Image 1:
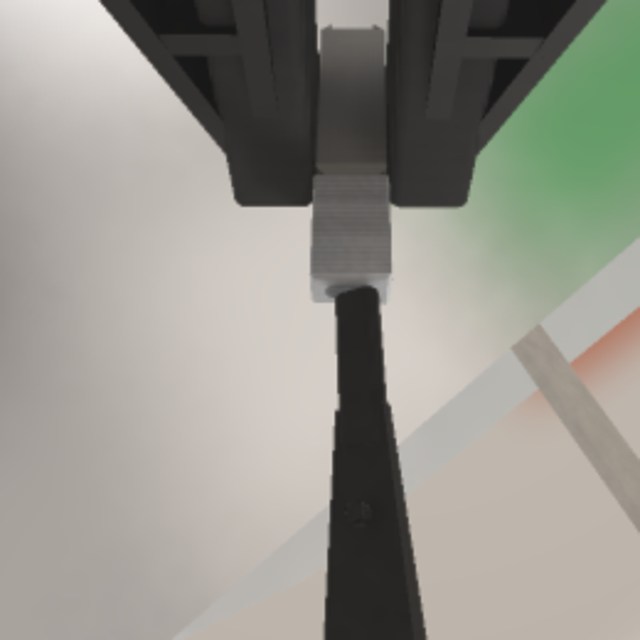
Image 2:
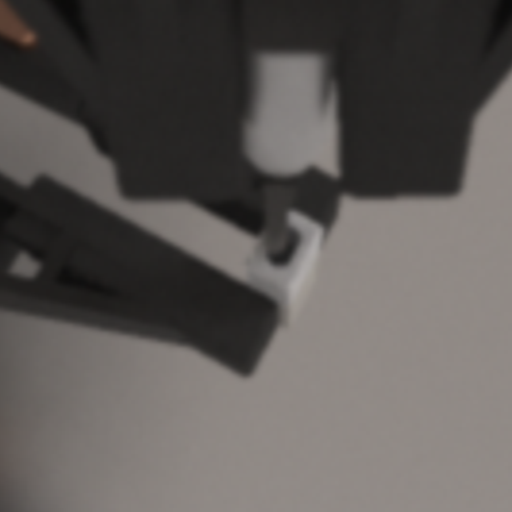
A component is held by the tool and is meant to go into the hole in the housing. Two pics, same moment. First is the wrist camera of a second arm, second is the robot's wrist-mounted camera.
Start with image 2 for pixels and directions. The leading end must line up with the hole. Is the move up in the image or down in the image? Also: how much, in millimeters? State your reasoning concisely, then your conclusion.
Leading end at [275, 233], hole at [284, 246]
Gap along the axis ≈ 0.9 mm
Pushed straight in, it lands at [275, 235]
Its miss has a component of 10.6 px up in the image
Scale that way ≈ 10.41 px/mm
Offset = 10.6 / 10.41 = 1.0 mm
Final answer: 1.0 mm down
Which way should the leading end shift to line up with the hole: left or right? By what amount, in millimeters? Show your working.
Leading end at [275, 233], hole at [284, 246]
Gap along the axis ≈ 0.9 mm
Pushed straight in, it lands at [275, 235]
Its miss has a component of 9.1 px left
Scale that way ≈ 10.52 px/mm
Offset = 9.1 / 10.52 = 0.9 mm
Final answer: 0.9 mm right
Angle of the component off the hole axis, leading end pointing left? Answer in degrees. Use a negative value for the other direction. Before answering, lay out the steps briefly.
Leading end at [275, 233]
50 mm back along its center line: [291, 17]
If it were straight, that would be at [270, 51]
The difference has a component of 20.6 px right
At about 17.88 px/mm, that's 20.6 / 17.88 = 1.2 mm
Its rear end leans asin(1.2 / 50) = 1° that way, so its leading end points left
Final answer: 1
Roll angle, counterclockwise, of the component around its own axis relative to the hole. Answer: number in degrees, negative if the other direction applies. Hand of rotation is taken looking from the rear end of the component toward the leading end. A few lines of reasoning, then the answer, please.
Across its leading end, its midline runs from [264, 233] to [285, 234]
Matched to the hole, that would run from [265, 228] to [284, 238]
So it's rolled about 27° counterclockwise
Final answer: 27
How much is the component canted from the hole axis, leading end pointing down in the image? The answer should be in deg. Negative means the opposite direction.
2
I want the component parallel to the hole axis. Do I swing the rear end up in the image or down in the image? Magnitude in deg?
2° down
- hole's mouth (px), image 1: [350, 291]
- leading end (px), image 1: [356, 294]
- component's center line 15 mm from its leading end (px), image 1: [366, 488]
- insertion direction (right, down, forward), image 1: [-0.01, -0.78, 0.63]
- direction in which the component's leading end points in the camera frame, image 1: [-0.06, -0.78, 0.62]
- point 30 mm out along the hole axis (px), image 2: [284, 165]
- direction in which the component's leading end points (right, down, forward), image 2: [-0.05, 0.37, 0.93]
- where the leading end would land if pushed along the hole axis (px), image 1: [356, 284]
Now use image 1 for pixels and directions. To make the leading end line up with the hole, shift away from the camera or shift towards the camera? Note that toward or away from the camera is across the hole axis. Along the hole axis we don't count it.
away
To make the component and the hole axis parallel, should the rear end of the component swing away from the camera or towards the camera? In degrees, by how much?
0°
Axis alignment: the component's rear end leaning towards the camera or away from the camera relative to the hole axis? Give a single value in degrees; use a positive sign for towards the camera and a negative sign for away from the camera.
0
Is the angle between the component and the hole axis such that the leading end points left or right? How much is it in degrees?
3° left
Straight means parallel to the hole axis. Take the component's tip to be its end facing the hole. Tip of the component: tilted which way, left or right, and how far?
3° to the left
